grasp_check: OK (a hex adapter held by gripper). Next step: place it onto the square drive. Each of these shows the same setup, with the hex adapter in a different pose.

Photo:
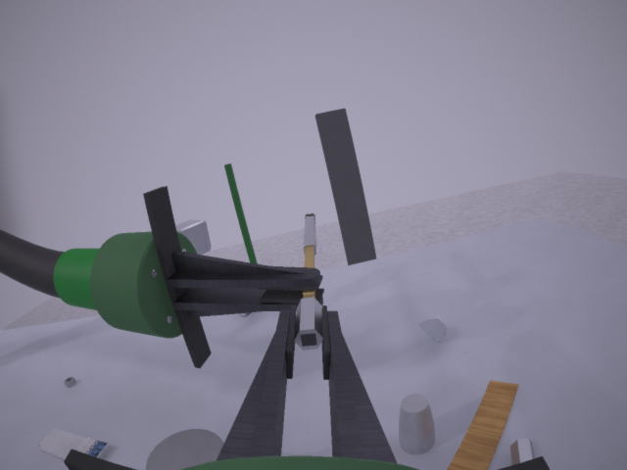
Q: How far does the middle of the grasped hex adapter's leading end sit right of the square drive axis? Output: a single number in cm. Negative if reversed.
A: 0.01
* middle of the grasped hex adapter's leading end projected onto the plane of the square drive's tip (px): x=309, y=293

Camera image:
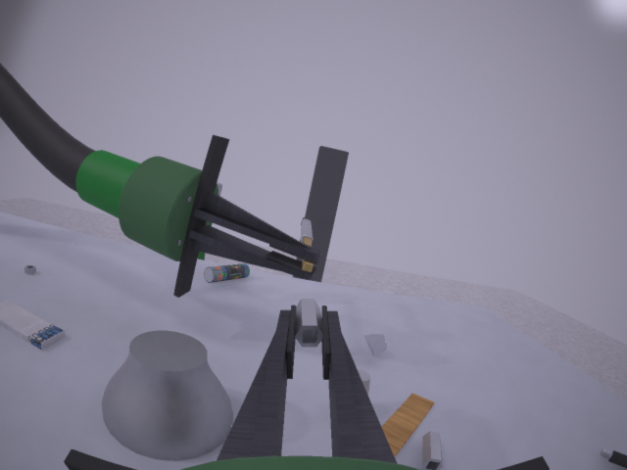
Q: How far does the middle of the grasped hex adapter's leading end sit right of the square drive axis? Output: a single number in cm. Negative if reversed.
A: -0.12
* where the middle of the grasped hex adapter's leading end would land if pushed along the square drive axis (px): x=306, y=267

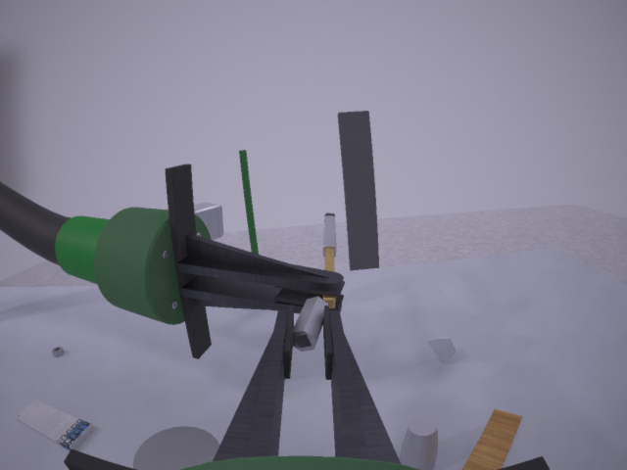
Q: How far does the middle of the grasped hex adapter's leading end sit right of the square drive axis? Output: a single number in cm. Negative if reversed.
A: -0.61
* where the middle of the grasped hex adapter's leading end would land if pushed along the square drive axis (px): x=317, y=302

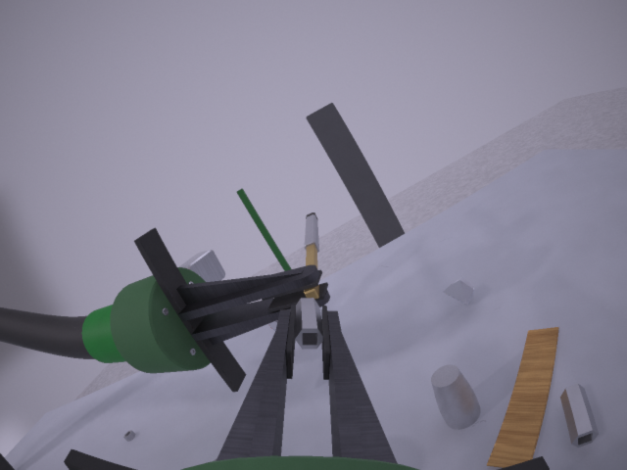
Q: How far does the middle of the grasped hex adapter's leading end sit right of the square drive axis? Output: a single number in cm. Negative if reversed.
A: -0.23
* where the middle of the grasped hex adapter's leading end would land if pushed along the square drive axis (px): x=307, y=297

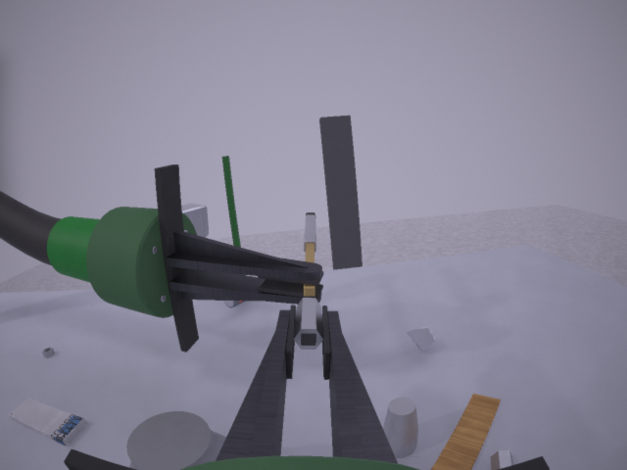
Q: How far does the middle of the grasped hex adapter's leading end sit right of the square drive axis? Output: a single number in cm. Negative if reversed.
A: 0.00
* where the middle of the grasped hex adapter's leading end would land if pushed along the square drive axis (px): x=309, y=292
